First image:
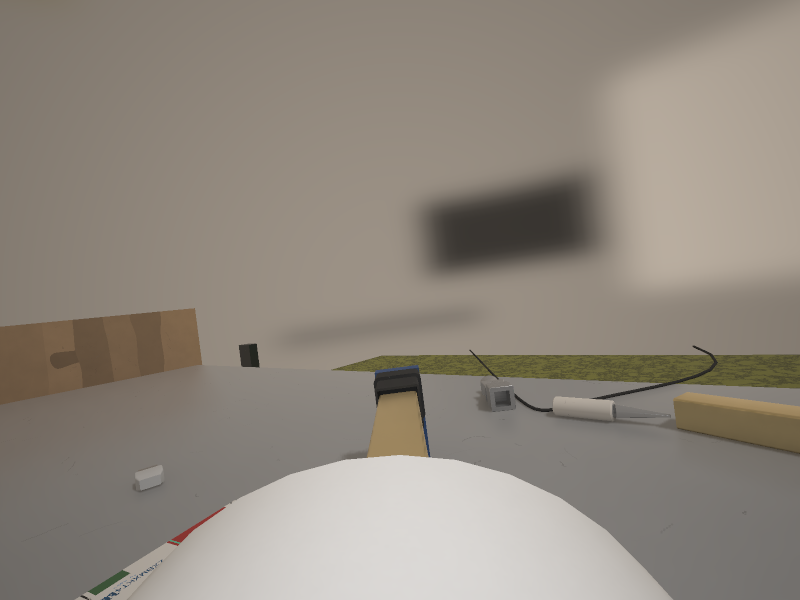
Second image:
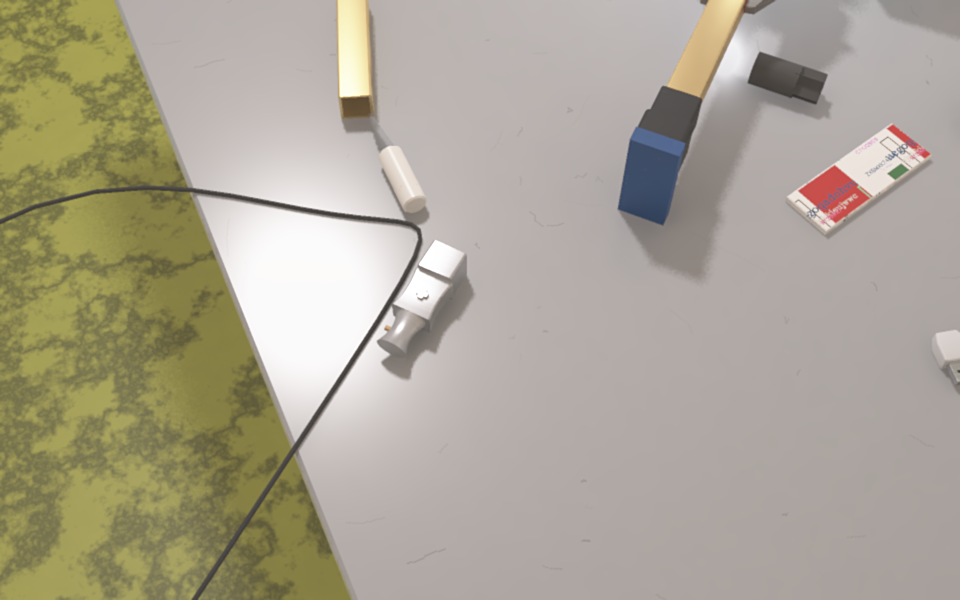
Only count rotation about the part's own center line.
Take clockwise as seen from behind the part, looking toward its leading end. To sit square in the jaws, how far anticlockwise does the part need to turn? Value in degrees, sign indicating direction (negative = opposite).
-7
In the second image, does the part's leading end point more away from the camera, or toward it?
Toward
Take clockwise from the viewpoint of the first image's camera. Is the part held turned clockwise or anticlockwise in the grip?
Anticlockwise
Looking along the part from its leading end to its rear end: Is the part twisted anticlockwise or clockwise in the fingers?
Clockwise
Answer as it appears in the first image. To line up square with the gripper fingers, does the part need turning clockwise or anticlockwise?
Clockwise
